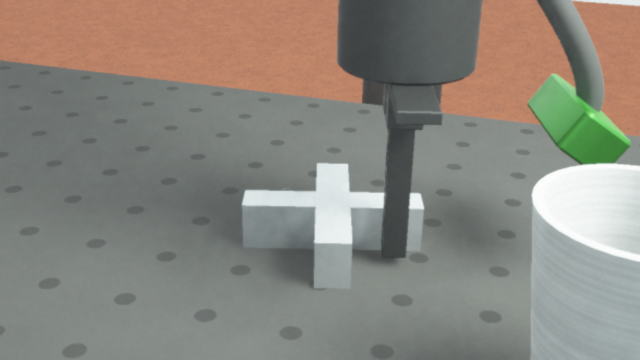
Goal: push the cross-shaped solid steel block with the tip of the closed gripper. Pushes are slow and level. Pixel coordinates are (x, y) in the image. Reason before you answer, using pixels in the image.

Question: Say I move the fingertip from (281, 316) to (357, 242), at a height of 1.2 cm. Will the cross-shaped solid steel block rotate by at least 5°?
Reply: Center of mass: (332, 220)
Looking along the push, its line passes 2.3 cm right of the center of mass.
Pushing on the right turns it counterclockwise.
Answer: Yes
